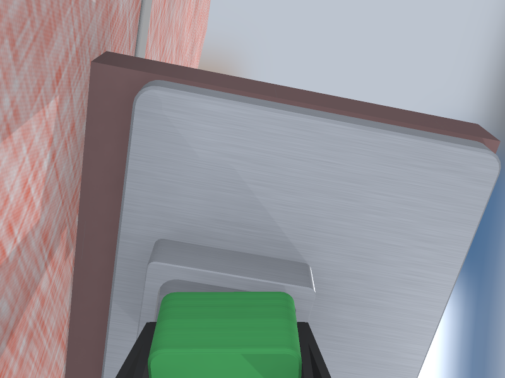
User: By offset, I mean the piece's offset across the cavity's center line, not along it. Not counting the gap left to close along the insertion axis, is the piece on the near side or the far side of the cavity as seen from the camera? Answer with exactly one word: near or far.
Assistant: near
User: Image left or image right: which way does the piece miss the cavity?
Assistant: Image right
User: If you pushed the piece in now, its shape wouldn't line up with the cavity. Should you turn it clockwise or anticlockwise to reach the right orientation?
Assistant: Turn it clockwise.
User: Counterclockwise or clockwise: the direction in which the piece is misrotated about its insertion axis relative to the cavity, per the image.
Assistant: counterclockwise
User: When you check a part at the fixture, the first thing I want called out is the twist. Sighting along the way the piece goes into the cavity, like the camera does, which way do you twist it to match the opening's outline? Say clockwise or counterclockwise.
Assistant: clockwise
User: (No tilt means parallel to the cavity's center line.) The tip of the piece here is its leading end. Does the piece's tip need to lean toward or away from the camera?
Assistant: It needs to lean away from the camera.
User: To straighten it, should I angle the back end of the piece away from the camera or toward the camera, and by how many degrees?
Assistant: Toward the camera, 2 degrees
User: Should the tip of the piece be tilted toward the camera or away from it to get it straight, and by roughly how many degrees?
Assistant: Away from the camera, 2°
